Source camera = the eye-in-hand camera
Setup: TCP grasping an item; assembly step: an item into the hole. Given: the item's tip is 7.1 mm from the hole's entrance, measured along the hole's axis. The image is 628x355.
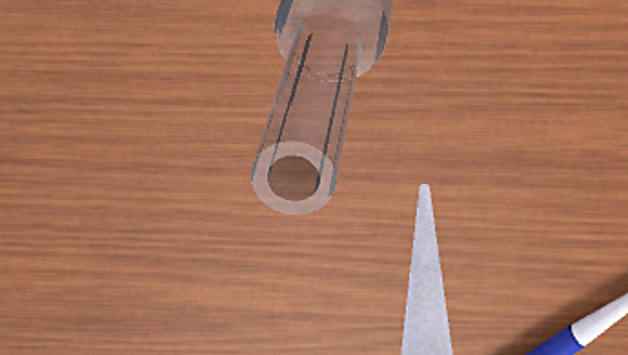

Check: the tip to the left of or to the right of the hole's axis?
Right
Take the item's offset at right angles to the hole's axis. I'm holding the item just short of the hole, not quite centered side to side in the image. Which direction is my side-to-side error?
Rightward.
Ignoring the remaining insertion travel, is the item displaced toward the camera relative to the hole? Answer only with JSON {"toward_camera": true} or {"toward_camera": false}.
{"toward_camera": true}
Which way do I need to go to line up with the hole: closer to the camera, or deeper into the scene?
Deeper into the scene.
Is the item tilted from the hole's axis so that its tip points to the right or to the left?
Left
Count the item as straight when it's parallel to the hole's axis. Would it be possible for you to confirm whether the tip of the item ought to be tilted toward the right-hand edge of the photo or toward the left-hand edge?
It ought to be tilted toward the right-hand edge.
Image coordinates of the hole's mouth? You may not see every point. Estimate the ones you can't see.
(293, 178)
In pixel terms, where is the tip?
(424, 188)
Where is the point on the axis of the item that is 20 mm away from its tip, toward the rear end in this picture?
(425, 270)
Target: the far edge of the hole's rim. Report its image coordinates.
(290, 200)
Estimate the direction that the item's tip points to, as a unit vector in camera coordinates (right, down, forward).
[-0.03, -0.34, 0.94]
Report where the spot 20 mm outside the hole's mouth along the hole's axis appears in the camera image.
(274, 256)
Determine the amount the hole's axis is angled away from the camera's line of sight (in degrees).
34
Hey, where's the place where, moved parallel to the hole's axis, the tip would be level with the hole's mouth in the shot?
(425, 162)
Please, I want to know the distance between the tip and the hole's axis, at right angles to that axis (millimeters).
21.6
